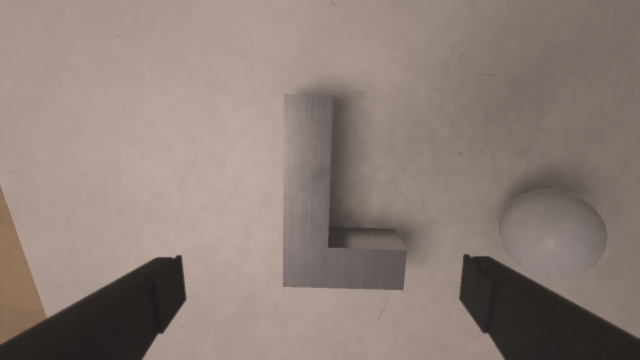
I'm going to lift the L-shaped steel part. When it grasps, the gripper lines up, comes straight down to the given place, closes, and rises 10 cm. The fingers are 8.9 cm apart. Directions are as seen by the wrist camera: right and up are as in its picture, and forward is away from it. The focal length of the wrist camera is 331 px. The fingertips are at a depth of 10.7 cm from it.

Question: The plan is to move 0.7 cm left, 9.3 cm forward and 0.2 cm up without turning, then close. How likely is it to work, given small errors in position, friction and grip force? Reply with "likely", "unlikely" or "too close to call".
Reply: unlikely

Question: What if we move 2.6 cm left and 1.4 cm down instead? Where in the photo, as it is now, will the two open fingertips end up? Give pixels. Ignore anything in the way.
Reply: (105, 320) and (380, 319)

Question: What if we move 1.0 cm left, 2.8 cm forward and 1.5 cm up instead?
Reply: (189, 220) and (407, 219)

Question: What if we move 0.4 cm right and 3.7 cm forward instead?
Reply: (229, 252) and (434, 252)
